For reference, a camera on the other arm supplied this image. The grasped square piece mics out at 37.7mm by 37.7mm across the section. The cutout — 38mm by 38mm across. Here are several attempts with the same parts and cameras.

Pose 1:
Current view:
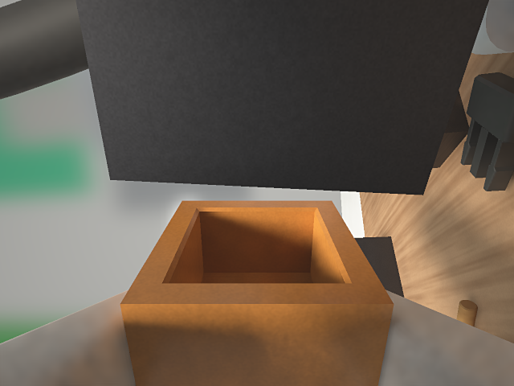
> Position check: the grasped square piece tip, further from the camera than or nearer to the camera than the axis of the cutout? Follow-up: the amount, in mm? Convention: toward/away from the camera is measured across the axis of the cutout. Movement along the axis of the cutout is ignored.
20.1 mm nearer
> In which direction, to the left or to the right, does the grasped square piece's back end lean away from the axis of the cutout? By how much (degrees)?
2.8 degrees right
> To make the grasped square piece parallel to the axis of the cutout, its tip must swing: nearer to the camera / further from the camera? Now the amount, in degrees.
6.9 degrees nearer
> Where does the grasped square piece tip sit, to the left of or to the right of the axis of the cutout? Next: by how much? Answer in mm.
1.8 mm right
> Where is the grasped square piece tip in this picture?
(265, 139)

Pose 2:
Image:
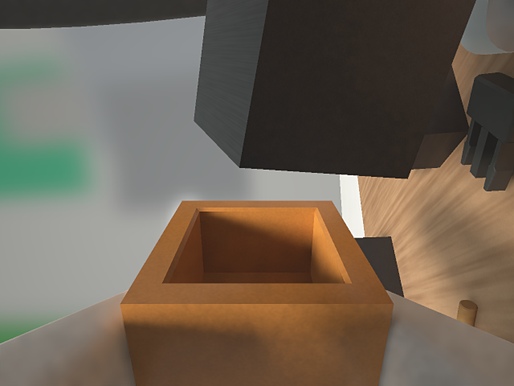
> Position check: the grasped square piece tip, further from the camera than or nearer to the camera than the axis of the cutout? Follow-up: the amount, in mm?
1.5 mm nearer
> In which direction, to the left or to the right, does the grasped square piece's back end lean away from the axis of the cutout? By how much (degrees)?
10.7 degrees right
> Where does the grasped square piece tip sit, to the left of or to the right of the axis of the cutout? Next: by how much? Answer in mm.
7.6 mm right
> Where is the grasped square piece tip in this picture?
(288, 146)

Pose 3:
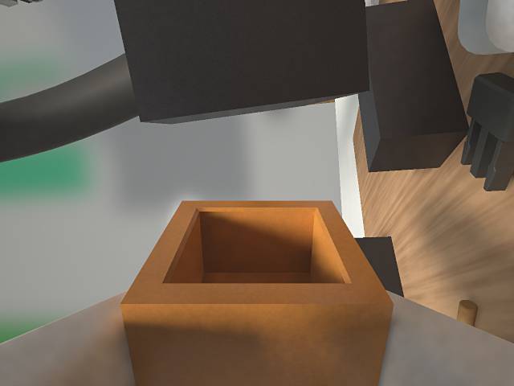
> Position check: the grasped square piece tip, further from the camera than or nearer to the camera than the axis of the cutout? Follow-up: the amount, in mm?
3.8 mm nearer
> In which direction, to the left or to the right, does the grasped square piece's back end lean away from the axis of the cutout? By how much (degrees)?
7.7 degrees left
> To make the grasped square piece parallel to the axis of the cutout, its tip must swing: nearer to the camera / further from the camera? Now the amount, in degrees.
7.7 degrees further
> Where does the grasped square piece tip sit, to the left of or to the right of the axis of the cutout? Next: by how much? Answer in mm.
2.3 mm left
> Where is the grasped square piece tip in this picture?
(246, 111)

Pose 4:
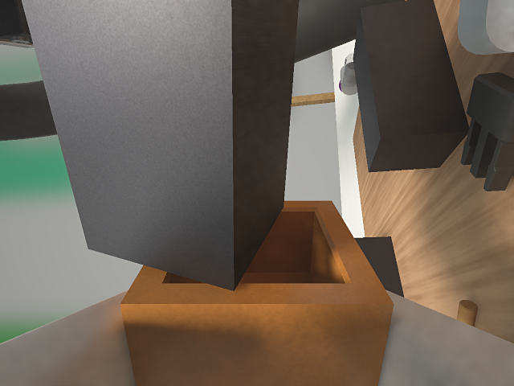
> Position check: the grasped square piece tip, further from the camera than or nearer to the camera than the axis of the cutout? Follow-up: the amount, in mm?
3.0 mm further
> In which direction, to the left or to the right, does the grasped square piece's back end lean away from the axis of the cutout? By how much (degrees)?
0.9 degrees right
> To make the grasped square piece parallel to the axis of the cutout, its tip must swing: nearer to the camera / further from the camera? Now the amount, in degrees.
5.8 degrees nearer
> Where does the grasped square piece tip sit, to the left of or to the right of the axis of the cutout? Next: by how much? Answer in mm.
15.7 mm left
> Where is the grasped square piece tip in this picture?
(198, 225)

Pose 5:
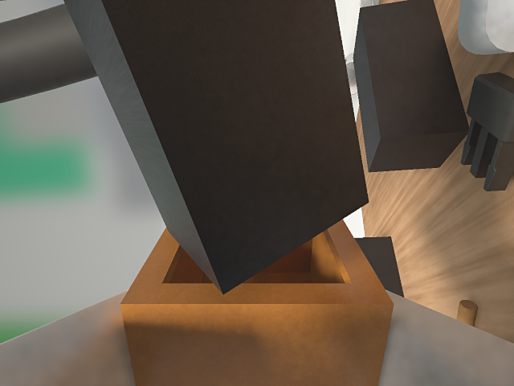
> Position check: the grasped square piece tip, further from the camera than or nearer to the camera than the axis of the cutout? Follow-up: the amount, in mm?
3.6 mm nearer
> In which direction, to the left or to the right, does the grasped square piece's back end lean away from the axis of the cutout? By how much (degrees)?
16.2 degrees left
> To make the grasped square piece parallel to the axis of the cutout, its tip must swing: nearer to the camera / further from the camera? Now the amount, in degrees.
1.4 degrees nearer
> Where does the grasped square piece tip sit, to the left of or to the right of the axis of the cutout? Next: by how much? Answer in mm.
0.2 mm right
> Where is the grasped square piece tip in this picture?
(257, 218)

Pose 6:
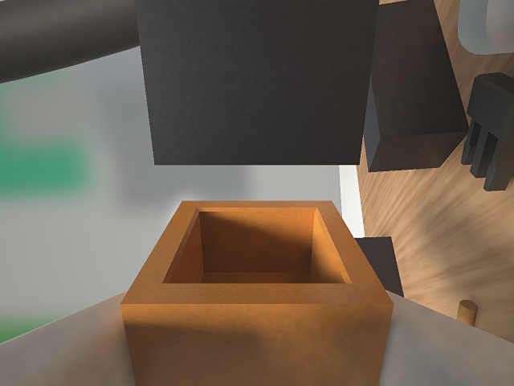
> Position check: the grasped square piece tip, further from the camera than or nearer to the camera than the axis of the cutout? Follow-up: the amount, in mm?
0.0 mm
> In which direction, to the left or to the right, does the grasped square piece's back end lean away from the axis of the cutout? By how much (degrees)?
0.0 degrees
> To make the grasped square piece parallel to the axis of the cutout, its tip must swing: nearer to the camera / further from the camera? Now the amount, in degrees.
0.0 degrees
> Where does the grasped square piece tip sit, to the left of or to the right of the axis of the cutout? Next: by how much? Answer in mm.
0.0 mm
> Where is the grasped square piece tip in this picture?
(257, 144)

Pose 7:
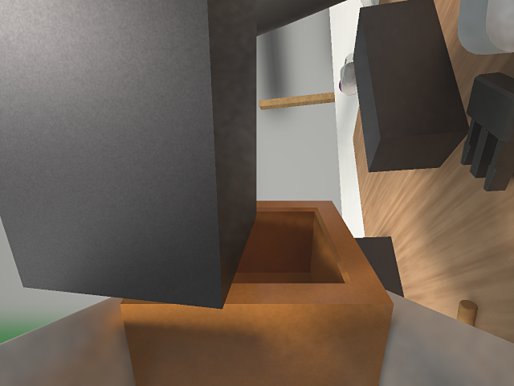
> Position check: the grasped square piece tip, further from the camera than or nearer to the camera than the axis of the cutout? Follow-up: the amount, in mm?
7.5 mm nearer
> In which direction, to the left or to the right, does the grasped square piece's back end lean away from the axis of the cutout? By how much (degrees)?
0.0 degrees
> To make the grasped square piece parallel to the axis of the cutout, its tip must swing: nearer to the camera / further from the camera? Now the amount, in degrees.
0.0 degrees
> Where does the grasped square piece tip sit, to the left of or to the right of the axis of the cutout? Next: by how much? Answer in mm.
23.0 mm left
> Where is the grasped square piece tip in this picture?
(164, 243)
